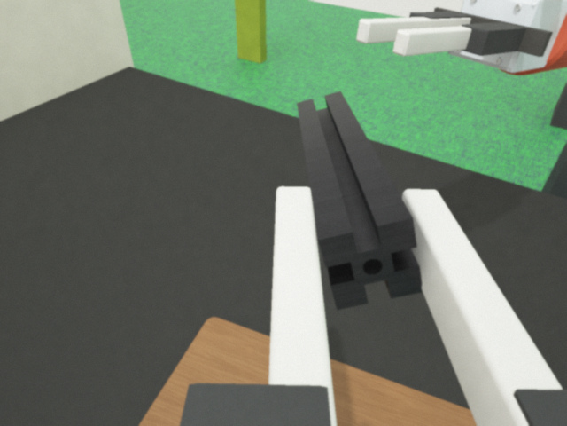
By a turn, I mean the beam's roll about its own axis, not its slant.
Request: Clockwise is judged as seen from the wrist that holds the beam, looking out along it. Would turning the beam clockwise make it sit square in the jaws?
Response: yes
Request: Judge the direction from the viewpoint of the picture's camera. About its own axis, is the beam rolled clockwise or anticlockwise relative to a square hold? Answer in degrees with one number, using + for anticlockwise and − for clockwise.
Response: 16
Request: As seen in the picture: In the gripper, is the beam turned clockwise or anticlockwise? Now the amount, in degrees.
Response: anticlockwise, 16°
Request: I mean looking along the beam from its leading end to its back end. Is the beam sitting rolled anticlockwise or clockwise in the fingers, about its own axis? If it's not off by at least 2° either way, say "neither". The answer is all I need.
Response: clockwise
